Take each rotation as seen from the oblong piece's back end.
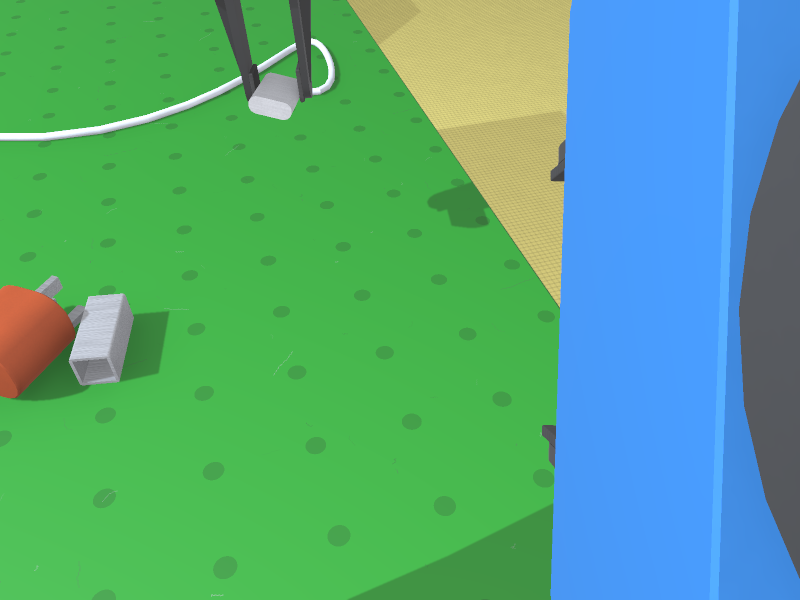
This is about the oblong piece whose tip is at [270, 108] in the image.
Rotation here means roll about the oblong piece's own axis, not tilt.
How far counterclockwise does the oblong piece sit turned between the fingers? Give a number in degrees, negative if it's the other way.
17
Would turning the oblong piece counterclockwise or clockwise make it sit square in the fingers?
Clockwise
